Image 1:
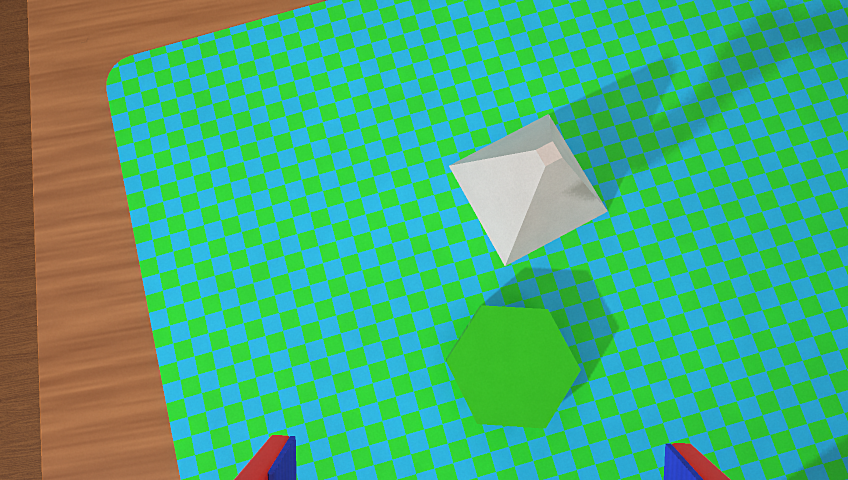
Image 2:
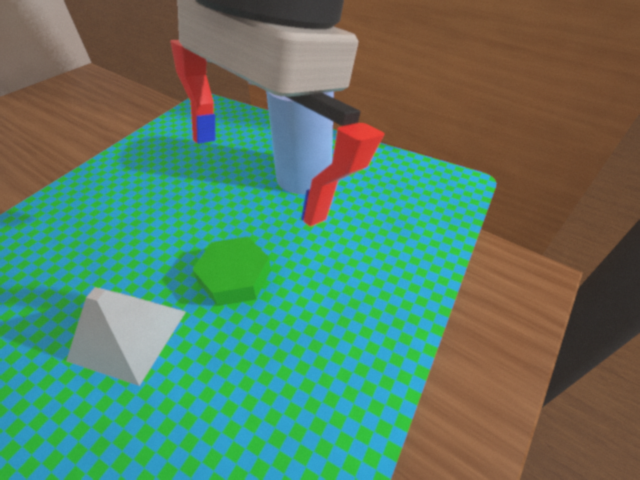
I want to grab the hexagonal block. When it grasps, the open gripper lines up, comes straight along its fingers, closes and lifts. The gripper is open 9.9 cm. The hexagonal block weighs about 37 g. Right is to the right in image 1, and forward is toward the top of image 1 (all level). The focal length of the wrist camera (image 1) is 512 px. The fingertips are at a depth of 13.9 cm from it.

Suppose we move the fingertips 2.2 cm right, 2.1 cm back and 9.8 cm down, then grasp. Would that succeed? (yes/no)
no
